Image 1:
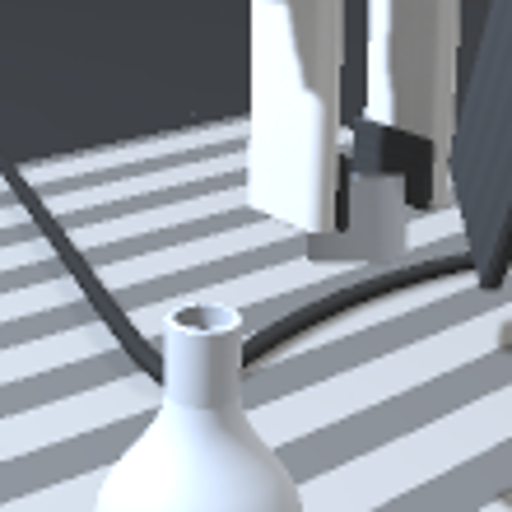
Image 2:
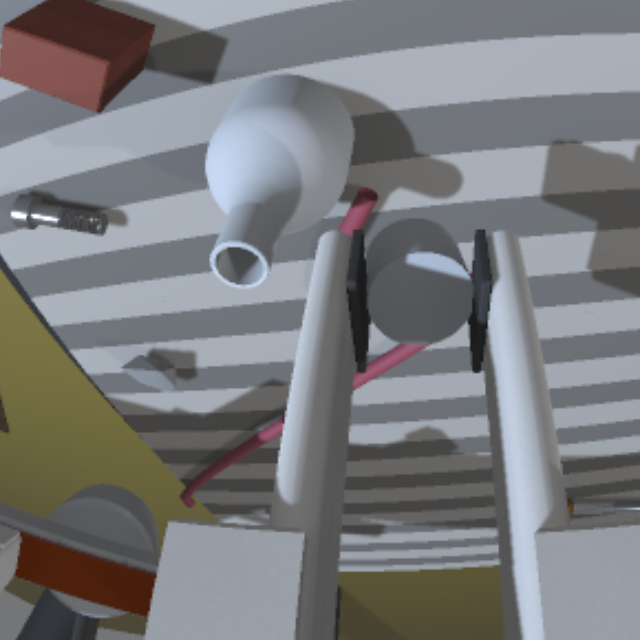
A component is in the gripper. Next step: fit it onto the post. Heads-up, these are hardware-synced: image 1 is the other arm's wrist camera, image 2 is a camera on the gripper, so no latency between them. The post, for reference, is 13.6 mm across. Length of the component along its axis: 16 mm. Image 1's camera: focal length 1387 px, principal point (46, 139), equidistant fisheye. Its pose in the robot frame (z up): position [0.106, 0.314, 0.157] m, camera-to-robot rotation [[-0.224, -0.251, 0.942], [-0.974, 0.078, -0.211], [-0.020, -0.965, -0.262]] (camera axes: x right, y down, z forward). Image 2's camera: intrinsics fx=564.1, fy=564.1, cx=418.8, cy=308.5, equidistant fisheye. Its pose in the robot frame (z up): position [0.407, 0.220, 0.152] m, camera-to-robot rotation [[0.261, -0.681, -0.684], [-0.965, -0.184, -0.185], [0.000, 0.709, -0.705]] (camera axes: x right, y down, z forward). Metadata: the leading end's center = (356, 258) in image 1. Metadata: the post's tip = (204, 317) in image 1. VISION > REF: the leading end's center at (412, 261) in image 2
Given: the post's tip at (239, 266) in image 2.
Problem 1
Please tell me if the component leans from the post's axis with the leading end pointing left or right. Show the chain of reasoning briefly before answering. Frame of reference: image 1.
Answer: Leading end at (356, 258)
10 mm back along its center line: (355, 207)
If it were straight, that would be at (359, 209)
The difference has a component of 3.0 px left
At about 5.14 px/mm, that's 3.0 / 5.14 = 0.6 mm
Its rear end leans asin(0.6 / 10) = 3° that way, so its leading end points right
Answer: Right
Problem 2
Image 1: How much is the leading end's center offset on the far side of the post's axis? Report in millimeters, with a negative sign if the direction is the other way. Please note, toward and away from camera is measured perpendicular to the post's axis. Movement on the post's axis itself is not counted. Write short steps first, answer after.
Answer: Image 1: leading end at (356, 258), post at (204, 317)
Image 2: leading end at (412, 261), post at (239, 266)
Let g be the gap along the axis, d the offset away from image 1's camera, and s the offset to the right in image 1
s ≈ 28.0 mm
In image 1 it looks 11.7 mm out along the axis: 0.92 g + 0.38 d - 0.02 s = 11.7
In image 2 it looks -12.6 mm out along the axis: 0.69 g - 0.71 d + 0.14 s = -12.6
Solving: g = 2.7 mm, d = 25.8 mm
Answer: 25.8
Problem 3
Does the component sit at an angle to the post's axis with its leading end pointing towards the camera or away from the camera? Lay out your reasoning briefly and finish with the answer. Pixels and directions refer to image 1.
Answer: If it were straight, the component would be seen about 70° from end-on
It's seen about 84° from end-on
Its rear end leans 84 - 70 = 14° away from the camera, so its leading end points towards the camera
Answer: Towards
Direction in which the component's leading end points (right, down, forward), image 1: [0.03, 1.00, 0.01]
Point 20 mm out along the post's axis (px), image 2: (216, 334)
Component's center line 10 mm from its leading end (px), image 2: (418, 285)
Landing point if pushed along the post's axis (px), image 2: (413, 253)
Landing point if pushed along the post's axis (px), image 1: (356, 271)
